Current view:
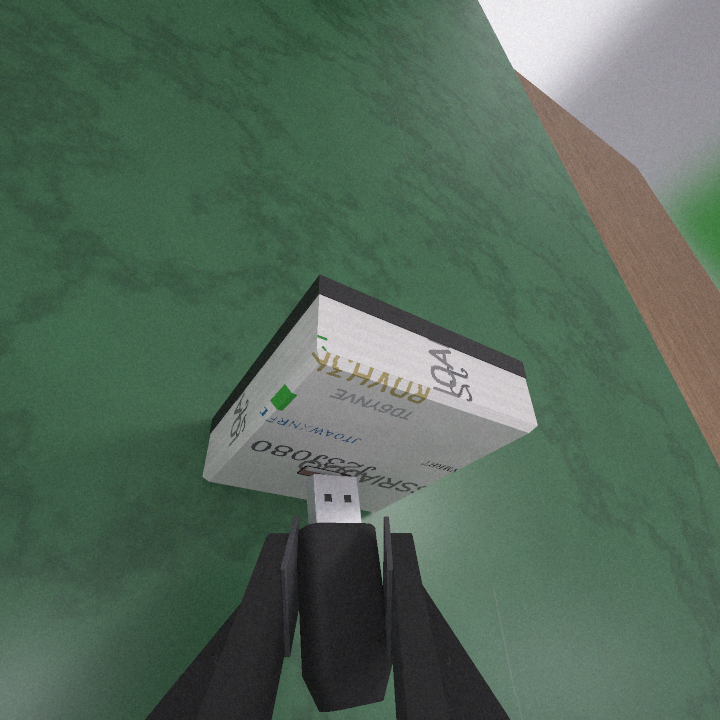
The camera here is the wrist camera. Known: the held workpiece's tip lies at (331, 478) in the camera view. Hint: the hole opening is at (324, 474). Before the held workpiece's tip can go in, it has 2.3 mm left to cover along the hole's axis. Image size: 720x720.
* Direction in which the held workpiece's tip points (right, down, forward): [-0.12, -0.84, 0.52]
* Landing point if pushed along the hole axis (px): (331, 469)

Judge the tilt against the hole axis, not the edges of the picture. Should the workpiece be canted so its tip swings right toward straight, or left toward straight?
Right

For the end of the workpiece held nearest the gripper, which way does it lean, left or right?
right

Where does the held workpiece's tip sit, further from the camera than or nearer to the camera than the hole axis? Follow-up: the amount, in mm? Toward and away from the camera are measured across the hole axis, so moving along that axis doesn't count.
3 mm nearer

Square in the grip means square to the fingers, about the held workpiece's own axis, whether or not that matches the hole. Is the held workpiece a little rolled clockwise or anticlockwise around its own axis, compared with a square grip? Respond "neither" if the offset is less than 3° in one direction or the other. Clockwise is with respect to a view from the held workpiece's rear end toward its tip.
Clockwise

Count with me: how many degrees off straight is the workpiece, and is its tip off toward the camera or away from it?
3.4 degrees, toward the camera.

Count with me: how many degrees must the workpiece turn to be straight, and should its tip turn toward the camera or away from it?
3.4 degrees, away from the camera.
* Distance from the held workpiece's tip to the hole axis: 4 mm
